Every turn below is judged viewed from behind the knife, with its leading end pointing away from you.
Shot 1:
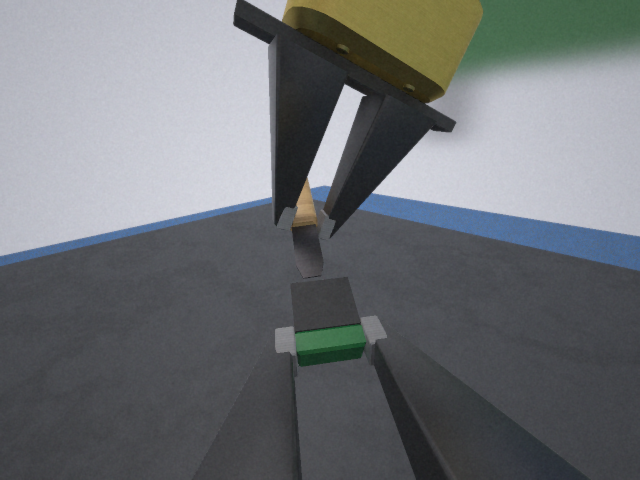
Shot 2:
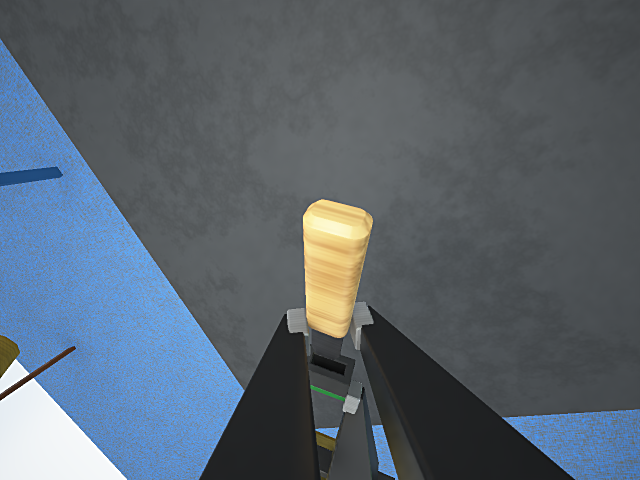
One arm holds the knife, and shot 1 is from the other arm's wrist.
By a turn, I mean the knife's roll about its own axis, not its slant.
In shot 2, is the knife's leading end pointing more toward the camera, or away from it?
Away
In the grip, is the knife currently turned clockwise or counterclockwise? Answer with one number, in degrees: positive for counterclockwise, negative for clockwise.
-29
